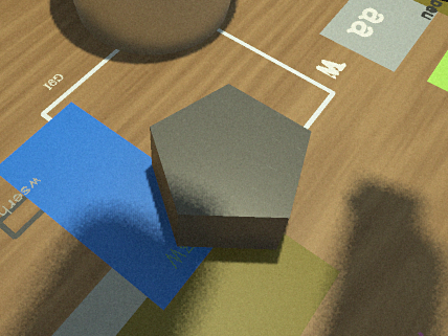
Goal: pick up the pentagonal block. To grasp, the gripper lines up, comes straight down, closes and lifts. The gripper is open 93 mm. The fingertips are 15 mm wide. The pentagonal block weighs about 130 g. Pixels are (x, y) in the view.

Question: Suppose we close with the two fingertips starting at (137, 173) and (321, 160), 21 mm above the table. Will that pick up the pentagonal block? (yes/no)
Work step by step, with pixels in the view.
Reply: Way in: clear.
The fingers overlap it by 15 mm from their tips.
Width at the pads: 76 mm
Once gripped, the pads press on it about 5° from head-on.
Weight: about 130 g
Center of mass: (227, 170), 1 mm horizontally from the middle of where it's gripped
The pads can hold that.
Answer: yes
